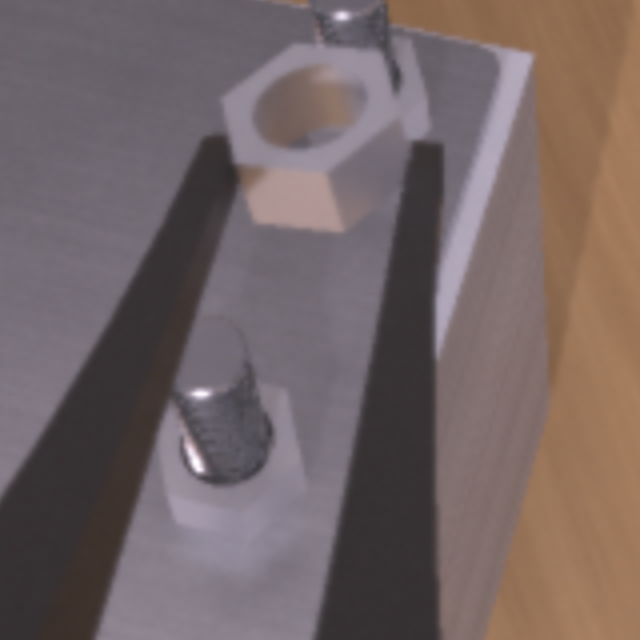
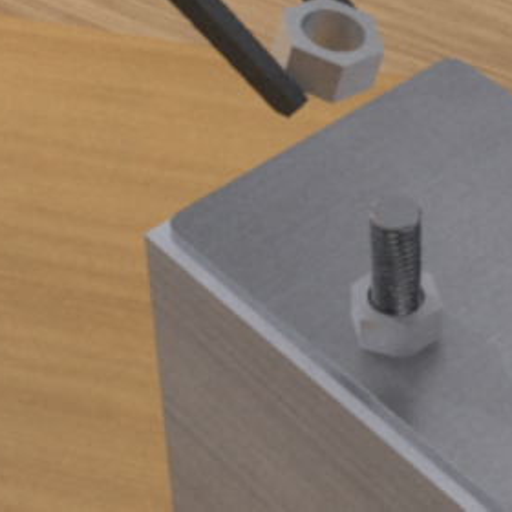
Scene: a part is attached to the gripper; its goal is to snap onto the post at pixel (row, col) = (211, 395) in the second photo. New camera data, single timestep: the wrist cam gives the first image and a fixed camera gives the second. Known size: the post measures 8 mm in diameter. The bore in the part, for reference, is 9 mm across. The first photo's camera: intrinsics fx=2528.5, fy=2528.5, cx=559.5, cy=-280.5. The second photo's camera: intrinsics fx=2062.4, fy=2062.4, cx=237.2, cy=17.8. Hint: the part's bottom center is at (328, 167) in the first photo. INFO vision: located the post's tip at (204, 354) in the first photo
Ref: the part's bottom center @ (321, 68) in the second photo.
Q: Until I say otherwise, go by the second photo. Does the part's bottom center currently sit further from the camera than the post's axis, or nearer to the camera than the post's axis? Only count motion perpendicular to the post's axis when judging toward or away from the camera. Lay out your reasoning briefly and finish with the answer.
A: The second photo: bottom at (321, 68), post at (395, 211)
The first photo: bottom at (328, 167), post at (204, 354)
Let g be the gap along the axis, d the offset away from the second photo's camera, and s the offset to the right in the second photo
s ≈ -10.2 mm
In the second photo it looks 19.2 mm out along the axis: 0.73 g + 0.68 d + 0.02 s = 19.2
In the first photo it looks 12.9 mm across the axis (right is positive): -0.96 d - 0.27 s = 12.9
Solving: g = 36.4 mm, d = -10.6 mm
=> Nearer
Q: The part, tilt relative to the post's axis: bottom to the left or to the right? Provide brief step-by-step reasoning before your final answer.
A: Bottom at (321, 68)
10 mm back along its center line: (339, 12)
If it were straight, that would be at (319, 10)
The difference has a component of 19.3 px to the right
At about 7.54 px/mm, that's 19.3 / 7.54 = 2.6 mm
Its top leans asin(2.6 / 10) = 15° that way, so its bottom points to the left
=> Left
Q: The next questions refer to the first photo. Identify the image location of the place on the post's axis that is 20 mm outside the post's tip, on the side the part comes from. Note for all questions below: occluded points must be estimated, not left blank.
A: (174, 243)
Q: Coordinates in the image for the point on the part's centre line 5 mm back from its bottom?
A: (314, 122)
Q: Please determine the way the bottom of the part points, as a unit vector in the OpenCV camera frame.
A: [0.16, 0.79, 0.59]
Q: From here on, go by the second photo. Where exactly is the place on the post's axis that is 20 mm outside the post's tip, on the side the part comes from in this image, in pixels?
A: (395, 109)
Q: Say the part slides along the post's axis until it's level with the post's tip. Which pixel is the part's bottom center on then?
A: (327, 261)
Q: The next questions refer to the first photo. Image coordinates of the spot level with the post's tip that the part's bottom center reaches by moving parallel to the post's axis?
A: (363, 378)
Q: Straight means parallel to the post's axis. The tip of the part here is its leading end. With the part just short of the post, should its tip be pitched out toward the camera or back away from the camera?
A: Back away from the camera
